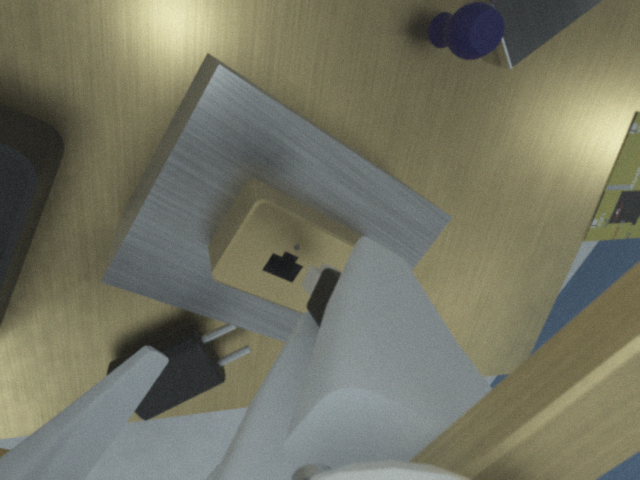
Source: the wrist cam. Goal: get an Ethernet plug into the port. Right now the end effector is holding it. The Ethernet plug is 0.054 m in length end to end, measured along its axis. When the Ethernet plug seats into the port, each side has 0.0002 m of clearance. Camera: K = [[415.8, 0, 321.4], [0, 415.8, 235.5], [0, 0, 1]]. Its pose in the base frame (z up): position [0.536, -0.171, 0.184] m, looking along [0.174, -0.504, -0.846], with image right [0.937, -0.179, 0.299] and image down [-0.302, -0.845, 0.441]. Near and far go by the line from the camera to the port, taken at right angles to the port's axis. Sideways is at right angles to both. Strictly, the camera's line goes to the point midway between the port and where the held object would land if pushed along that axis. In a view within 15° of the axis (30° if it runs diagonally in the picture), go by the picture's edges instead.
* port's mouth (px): x=283, y=268
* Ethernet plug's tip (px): x=322, y=281
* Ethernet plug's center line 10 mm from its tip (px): x=330, y=290
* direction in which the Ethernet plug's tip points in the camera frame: [-0.25, -0.17, 0.95]
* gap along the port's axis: 11 mm
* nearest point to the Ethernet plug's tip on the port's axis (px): x=291, y=286
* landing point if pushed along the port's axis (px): x=312, y=263

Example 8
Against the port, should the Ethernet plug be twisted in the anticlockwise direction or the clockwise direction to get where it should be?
clockwise

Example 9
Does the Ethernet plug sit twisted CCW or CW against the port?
It sits twisted 3.9° CCW.

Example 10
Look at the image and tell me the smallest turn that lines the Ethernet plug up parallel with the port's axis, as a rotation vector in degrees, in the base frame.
[17, -1, 0]

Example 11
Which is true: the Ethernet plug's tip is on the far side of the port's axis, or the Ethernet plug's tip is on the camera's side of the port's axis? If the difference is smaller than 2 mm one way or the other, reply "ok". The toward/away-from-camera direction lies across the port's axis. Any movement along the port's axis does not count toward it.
far side

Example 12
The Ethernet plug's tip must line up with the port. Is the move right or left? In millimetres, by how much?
left, 9 mm

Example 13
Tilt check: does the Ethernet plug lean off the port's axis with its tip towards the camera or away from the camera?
away

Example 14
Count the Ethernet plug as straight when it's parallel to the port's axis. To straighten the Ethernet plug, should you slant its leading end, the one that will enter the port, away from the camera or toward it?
toward

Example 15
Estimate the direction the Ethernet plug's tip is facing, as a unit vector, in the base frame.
[-0.02, -0.29, -0.96]

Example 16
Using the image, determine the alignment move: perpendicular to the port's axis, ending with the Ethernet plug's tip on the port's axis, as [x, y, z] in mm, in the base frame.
[-9.7, 1.9, 0.0]

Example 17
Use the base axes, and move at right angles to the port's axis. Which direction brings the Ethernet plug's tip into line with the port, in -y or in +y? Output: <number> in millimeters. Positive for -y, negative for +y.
-2
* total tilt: 17.1°
